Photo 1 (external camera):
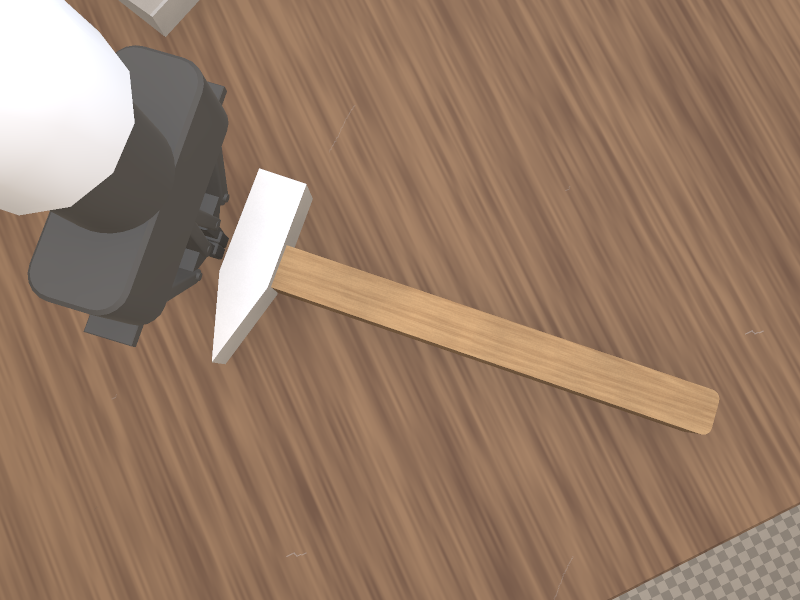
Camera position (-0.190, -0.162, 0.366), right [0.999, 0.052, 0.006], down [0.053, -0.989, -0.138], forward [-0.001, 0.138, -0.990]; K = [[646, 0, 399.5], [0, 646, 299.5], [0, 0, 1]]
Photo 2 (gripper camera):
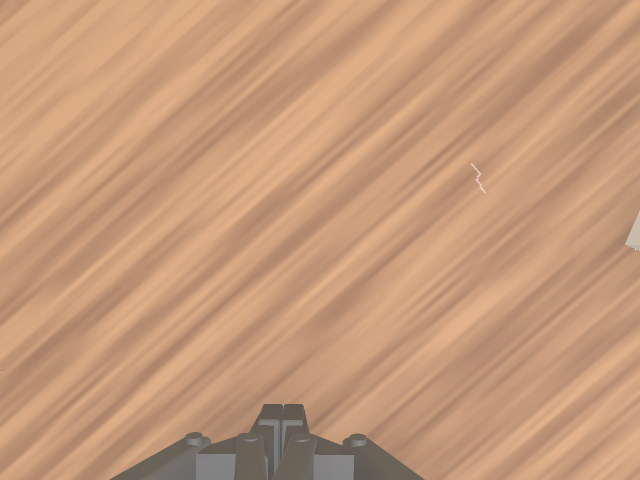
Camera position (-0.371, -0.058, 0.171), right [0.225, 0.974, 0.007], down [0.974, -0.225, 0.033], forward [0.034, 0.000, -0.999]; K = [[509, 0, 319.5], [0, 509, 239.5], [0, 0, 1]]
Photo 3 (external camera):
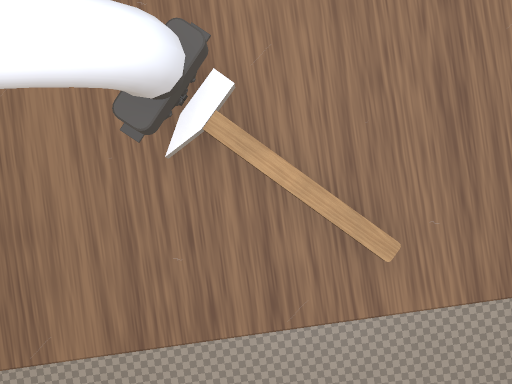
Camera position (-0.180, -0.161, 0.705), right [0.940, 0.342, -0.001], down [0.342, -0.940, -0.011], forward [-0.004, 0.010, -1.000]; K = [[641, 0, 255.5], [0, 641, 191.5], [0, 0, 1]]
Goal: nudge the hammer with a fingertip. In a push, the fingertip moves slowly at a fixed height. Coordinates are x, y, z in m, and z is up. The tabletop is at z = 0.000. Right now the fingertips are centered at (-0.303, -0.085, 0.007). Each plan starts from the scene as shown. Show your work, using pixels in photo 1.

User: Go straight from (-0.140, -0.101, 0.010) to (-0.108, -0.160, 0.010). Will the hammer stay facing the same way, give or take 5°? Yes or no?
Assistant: Center of mass: (290, 265)
Path: (490, 285) to (546, 394)
Looking along the push, its line passes 0.095 m left of the center of mass.
Pushing on the left turns it clockwise.
Answer: No

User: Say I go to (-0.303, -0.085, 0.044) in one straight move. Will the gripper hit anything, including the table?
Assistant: Path of the gripper's tip: (203, 242) to (182, 225)
Height above the table: 0.007 m to 0.044 m
Nothing is in the way.
Answer: No

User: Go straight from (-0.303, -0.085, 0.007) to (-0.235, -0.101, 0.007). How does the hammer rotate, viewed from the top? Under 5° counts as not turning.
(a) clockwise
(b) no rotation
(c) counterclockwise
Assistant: Center of mass: (290, 265)
Path: (203, 242) to (322, 277)
Looking along the push, its line passes 0.001 m right of the center of mass.
That leaves almost no lever to turn it.
Answer: b

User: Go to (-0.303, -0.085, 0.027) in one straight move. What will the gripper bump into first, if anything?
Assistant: Path of the gripper's tip: (203, 242) to (192, 233)
Height above the table: 0.007 m to 0.027 m
Nothing is in the way.
Answer: Nothing

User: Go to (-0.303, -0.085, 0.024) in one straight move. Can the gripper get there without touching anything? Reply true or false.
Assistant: Path of the gripper's tip: (203, 242) to (194, 235)
Height above the table: 0.007 m to 0.024 m
Nothing is in the way.
Answer: true
